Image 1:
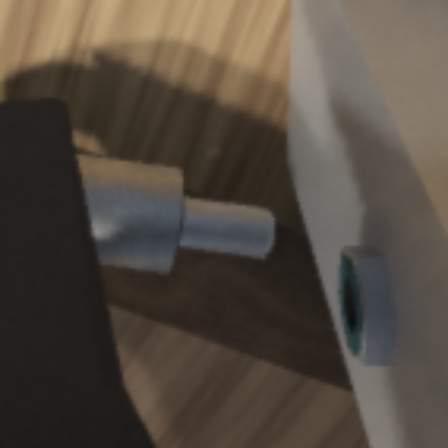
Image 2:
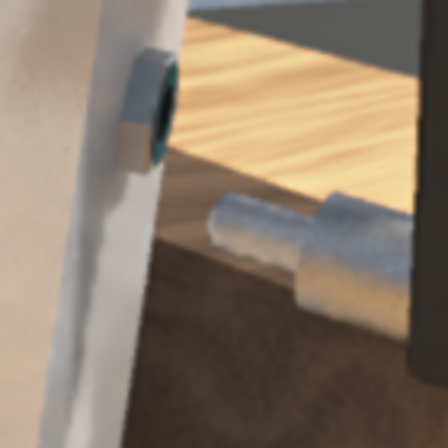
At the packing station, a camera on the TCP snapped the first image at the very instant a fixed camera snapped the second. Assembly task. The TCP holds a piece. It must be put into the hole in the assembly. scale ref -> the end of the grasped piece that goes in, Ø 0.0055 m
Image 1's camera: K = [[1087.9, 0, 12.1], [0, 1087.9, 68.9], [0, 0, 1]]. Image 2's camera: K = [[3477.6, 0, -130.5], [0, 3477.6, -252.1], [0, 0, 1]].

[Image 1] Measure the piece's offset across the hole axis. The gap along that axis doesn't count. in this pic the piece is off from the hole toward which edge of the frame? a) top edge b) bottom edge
a

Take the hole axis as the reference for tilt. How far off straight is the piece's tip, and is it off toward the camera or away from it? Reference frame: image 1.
6°, away from the camera

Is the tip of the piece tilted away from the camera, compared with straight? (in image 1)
Yes

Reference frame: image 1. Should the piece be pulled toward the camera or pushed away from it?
pulled

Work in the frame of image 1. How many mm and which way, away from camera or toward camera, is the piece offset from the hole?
4 mm away from the camera.

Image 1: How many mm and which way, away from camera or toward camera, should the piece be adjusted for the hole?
4 mm toward the camera.

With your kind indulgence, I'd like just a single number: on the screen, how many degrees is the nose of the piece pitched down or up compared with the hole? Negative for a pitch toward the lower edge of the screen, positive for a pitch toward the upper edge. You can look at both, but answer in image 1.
-10°
